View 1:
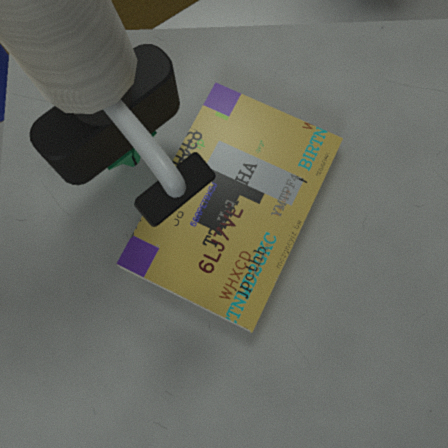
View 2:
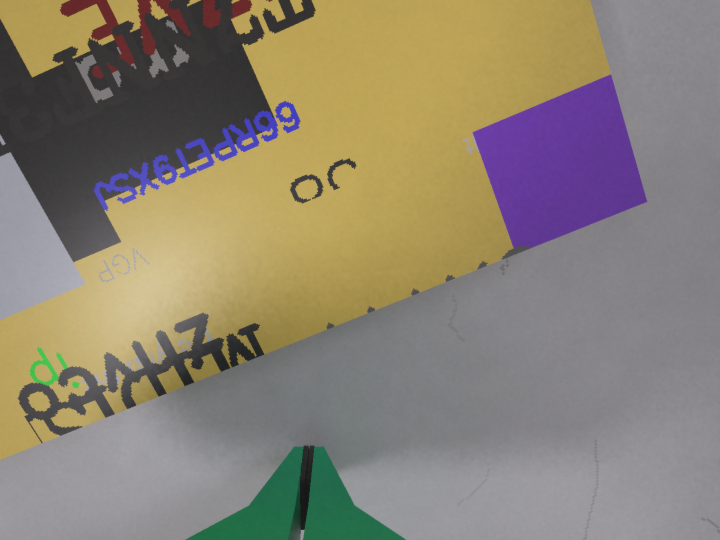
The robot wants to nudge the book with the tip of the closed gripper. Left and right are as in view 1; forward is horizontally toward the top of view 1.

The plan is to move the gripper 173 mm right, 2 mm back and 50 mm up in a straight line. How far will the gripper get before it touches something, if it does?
About 39 mm
